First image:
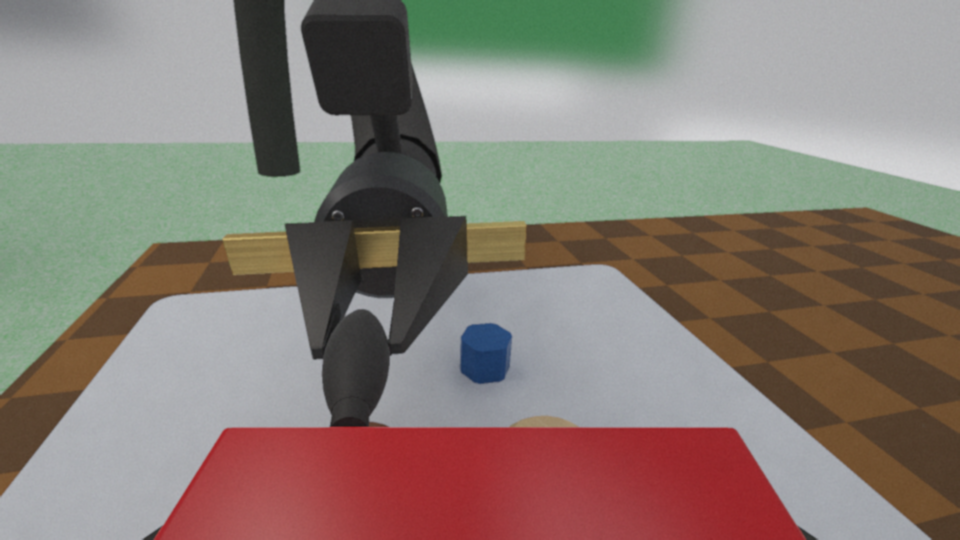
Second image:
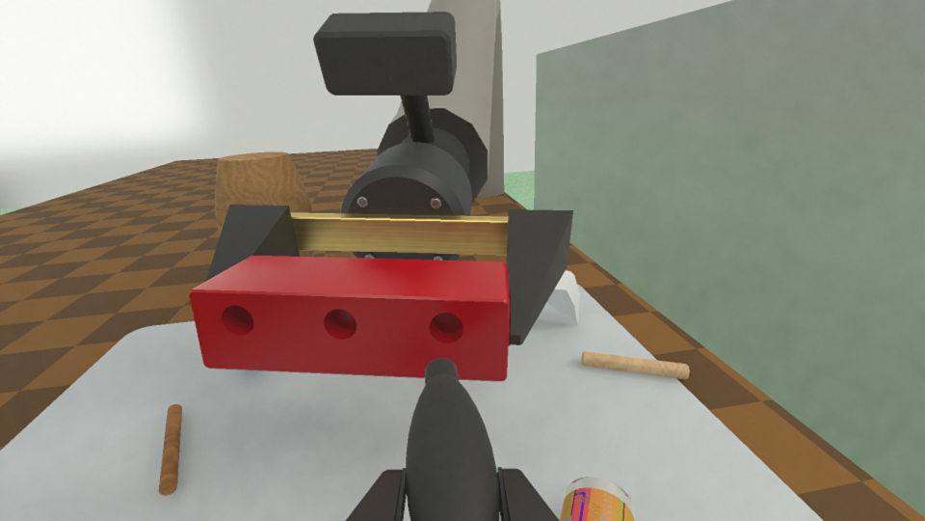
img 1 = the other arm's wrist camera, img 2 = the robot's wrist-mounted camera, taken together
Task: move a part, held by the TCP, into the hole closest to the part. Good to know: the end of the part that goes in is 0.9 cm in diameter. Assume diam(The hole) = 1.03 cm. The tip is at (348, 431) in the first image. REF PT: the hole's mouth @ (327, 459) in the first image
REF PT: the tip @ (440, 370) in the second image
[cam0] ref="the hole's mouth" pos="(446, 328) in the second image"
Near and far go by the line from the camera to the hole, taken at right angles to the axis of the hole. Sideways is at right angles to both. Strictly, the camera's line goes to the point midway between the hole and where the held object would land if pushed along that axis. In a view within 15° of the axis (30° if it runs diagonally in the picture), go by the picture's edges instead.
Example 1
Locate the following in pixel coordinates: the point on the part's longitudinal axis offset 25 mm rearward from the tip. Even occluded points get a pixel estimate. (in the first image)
(355, 371)
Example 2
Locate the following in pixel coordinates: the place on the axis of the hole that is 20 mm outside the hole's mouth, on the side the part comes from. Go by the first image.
(352, 388)
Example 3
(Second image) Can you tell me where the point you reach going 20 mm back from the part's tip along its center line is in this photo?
(446, 426)
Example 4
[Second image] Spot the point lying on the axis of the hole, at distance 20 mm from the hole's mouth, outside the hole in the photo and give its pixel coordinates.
(437, 364)
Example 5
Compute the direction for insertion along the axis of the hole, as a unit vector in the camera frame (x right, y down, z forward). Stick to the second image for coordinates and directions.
[0.08, -0.31, 0.95]
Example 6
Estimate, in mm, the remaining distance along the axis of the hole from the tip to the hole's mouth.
12.7 mm
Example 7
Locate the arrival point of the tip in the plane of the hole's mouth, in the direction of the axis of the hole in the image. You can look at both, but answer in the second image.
(446, 347)
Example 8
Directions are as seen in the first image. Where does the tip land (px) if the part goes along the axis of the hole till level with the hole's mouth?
(333, 480)
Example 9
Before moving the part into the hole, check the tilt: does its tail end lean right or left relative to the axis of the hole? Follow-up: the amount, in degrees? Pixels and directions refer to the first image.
7.5° left
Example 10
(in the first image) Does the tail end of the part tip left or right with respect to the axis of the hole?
Left
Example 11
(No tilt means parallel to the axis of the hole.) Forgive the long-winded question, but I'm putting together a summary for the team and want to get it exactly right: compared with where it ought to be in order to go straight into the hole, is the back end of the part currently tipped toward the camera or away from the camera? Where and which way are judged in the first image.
Away
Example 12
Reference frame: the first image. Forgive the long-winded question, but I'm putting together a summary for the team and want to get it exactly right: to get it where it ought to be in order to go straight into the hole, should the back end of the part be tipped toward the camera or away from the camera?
Toward
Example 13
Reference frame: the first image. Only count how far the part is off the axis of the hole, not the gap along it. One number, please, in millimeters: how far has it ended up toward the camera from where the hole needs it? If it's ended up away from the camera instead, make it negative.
-6.0 mm
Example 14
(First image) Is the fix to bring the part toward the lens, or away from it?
Toward the lens, 6.0 mm.
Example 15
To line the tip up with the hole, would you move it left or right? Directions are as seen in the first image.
Left
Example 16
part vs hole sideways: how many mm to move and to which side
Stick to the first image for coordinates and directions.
2.5 mm, left
